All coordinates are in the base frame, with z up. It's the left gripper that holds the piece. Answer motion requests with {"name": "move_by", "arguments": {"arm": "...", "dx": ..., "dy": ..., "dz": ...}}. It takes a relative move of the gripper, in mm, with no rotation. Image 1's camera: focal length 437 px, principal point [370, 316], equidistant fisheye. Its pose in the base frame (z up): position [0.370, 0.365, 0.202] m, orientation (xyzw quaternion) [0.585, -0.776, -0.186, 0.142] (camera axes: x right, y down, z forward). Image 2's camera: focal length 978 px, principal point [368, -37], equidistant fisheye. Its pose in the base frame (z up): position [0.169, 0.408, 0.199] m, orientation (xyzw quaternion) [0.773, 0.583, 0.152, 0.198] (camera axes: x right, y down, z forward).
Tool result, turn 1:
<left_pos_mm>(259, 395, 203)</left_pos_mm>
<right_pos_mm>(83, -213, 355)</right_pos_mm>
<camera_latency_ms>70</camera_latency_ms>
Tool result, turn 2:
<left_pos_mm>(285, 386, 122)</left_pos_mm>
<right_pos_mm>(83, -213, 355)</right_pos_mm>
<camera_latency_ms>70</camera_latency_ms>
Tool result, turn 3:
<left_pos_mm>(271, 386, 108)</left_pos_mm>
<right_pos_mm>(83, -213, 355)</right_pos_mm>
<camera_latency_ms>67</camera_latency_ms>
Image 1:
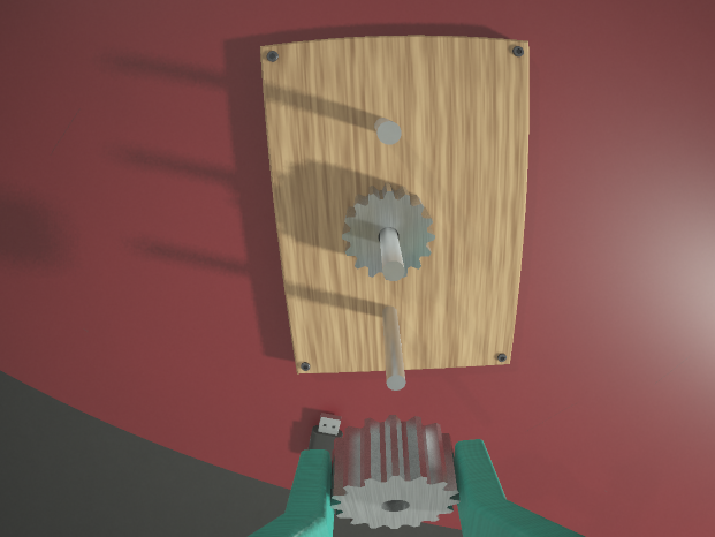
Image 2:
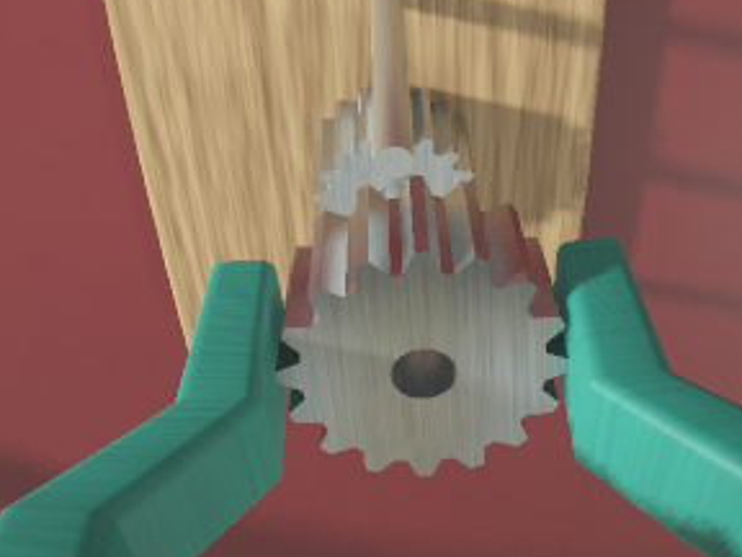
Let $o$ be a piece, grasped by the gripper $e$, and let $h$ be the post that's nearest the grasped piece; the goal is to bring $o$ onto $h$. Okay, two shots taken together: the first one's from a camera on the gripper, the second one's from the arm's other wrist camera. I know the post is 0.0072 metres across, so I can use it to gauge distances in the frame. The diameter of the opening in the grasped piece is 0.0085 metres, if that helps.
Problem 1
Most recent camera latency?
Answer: 67 ms
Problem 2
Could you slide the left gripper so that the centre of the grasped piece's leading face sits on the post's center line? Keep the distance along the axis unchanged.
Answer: {"name": "move_by", "arguments": {"arm": "left", "dx": 2, "dy": -3, "dz": 0}}
